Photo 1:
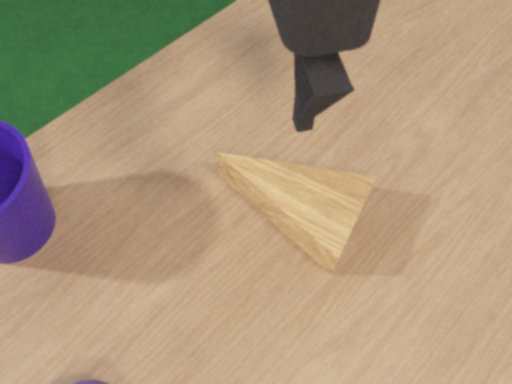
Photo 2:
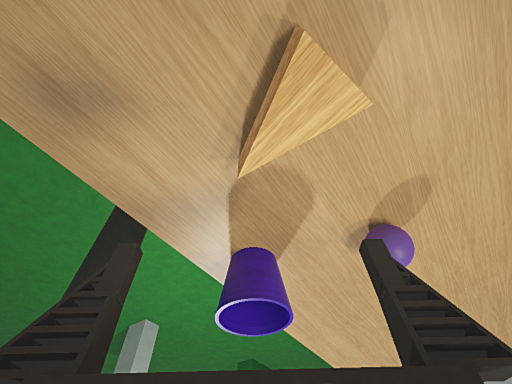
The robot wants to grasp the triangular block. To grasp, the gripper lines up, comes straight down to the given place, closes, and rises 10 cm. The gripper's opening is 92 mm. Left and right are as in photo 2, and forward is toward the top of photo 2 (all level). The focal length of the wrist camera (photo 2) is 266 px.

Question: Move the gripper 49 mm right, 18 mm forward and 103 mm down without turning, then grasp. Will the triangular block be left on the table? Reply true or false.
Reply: false

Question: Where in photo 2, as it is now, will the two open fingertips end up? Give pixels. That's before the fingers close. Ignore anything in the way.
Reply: [254, 110] and [388, 109]

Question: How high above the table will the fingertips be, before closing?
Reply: 25 mm

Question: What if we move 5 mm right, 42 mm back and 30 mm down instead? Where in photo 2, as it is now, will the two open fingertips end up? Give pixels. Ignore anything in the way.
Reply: [183, 254] and [334, 251]

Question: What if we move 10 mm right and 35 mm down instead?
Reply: [182, 194] and [357, 192]

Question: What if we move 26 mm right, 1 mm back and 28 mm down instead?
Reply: [210, 203] and [391, 201]

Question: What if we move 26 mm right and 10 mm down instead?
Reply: [206, 229] and [408, 226]
